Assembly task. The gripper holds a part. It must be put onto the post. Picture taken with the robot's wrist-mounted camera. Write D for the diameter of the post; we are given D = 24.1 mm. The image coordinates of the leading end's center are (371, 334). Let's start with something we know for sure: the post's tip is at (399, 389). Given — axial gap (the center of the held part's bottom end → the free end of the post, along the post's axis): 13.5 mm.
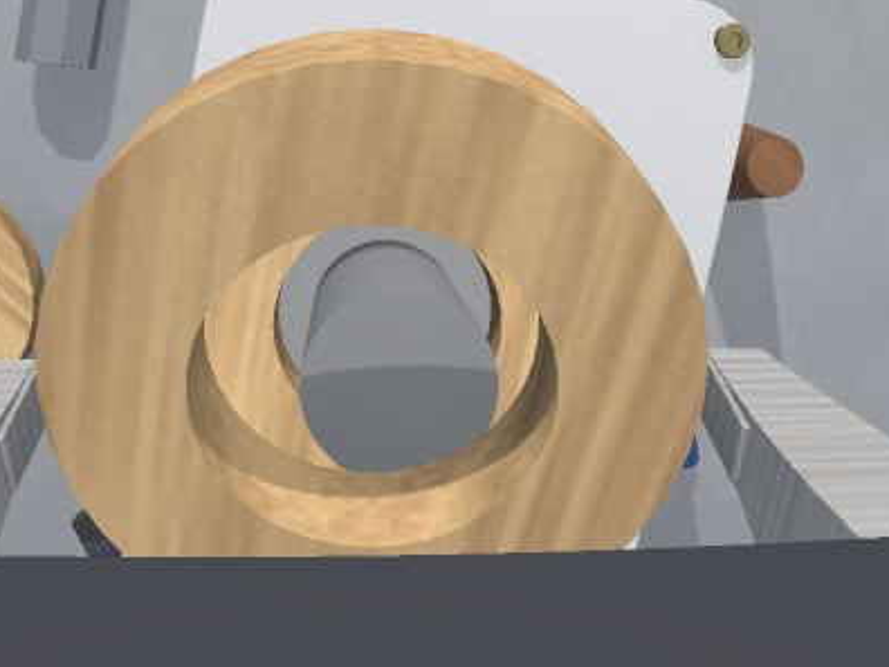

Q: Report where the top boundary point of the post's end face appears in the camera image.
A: (399, 290)
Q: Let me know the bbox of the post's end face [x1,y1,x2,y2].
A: [299, 290, 498, 483]
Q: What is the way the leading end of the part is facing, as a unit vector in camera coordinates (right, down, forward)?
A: [-0.01, -0.52, 0.85]
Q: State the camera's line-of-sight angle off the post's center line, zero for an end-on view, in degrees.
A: 15°
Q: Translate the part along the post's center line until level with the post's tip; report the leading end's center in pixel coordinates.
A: (369, 311)
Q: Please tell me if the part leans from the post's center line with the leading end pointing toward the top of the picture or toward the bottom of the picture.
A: Up
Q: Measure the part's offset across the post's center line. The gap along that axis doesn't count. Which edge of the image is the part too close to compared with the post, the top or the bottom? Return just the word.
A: top
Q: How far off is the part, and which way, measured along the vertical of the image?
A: 9.5 mm toward the top
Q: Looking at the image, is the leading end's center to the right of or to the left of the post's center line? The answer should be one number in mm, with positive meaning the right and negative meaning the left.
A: -3.6
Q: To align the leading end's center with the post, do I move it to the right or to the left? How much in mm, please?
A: Right, 3.6 mm
